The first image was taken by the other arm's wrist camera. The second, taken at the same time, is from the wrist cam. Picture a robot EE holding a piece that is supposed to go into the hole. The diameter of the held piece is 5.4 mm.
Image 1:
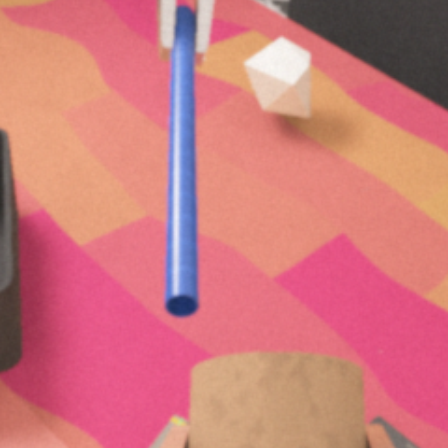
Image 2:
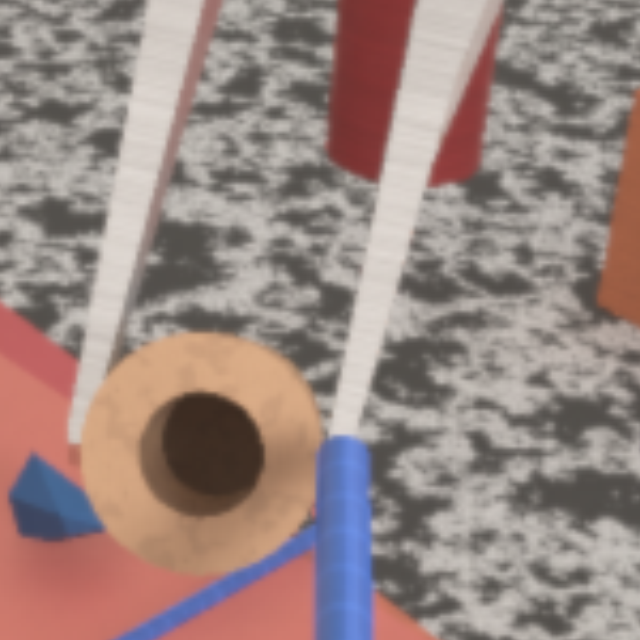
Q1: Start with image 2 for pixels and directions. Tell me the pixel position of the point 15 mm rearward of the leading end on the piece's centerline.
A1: [342, 535]
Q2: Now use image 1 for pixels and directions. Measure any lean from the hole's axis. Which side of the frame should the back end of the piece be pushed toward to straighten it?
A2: Right
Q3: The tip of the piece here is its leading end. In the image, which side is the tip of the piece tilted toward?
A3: Right
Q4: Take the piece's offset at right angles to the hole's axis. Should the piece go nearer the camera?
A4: No
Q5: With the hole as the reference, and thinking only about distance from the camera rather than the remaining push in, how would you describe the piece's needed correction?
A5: Further from the camera
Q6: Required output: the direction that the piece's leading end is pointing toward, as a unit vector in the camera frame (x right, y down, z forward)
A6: [0.09, 0.64, -0.77]
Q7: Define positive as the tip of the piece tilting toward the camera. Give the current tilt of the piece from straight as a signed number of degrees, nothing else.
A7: 26
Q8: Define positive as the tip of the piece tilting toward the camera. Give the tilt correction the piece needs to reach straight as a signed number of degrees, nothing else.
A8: -26
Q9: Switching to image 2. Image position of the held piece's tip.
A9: [342, 457]
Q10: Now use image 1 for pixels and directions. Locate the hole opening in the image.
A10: [277, 373]
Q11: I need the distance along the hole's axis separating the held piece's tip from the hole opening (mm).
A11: 9.7
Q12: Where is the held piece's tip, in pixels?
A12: [181, 306]
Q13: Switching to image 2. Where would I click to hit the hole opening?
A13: [201, 454]
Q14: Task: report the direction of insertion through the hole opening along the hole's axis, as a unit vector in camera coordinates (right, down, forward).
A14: [0.00, -0.12, 0.99]
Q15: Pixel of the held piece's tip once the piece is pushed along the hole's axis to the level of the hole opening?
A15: [341, 452]
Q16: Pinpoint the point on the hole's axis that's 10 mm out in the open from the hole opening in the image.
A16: [195, 459]
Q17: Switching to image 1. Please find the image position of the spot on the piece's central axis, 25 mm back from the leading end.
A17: [182, 203]
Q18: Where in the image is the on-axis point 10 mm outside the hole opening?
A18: [277, 310]
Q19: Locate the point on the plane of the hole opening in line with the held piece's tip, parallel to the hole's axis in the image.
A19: [178, 368]
